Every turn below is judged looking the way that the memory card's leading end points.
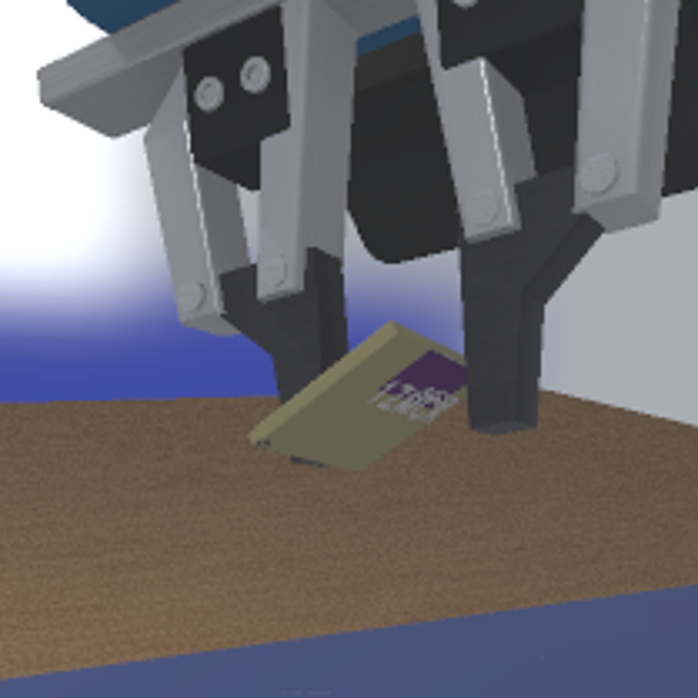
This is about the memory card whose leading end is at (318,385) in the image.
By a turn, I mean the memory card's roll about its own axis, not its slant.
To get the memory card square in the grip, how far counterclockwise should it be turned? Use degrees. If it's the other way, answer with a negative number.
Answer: 25
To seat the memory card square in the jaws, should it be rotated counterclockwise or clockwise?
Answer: counterclockwise
